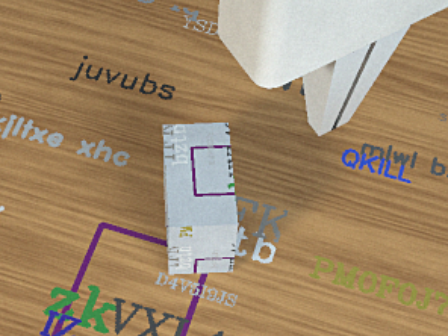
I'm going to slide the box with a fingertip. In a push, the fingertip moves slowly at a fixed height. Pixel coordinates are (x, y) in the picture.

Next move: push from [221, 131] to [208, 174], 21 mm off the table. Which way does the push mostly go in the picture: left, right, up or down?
down

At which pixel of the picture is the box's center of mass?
[198, 199]

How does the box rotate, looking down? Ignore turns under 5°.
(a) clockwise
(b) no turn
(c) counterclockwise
b
